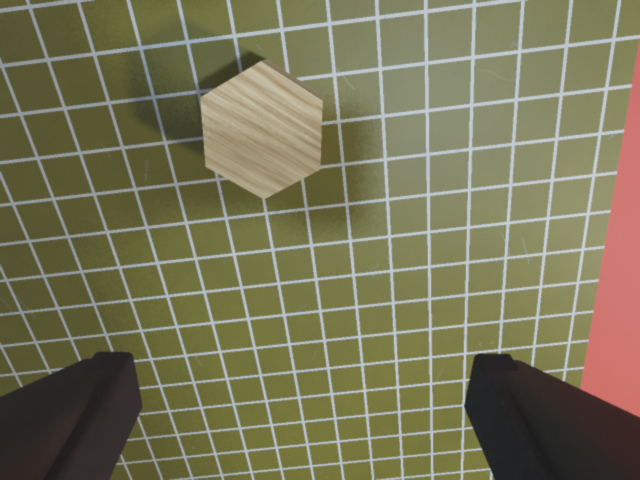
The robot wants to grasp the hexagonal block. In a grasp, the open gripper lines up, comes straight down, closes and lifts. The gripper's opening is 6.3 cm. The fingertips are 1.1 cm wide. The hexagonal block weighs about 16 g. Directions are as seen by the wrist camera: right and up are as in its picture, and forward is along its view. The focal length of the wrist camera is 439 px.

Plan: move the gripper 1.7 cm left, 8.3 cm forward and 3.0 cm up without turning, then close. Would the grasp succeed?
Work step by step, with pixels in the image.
Open fingertips: [184, 231] and [350, 233]
Their height above the table: 1.2 cm
Way in: clear.
Between the pads: nothing. They close 1.1 cm to the side of it.
Answer: No

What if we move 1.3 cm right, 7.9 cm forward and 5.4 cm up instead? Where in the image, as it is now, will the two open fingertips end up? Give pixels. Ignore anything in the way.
[263, 166] and [432, 169]

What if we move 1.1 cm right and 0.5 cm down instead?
[196, 407] and [524, 407]

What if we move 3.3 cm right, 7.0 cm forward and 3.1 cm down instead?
[315, 405] and [493, 405]

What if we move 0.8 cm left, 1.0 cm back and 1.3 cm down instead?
[68, 474] and [443, 472]

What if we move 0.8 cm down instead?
[139, 422] and [467, 421]

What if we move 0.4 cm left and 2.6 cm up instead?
[118, 242] and [447, 245]

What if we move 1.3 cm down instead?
[139, 447] and [467, 446]

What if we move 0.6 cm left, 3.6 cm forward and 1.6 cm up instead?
[169, 279] and [401, 281]
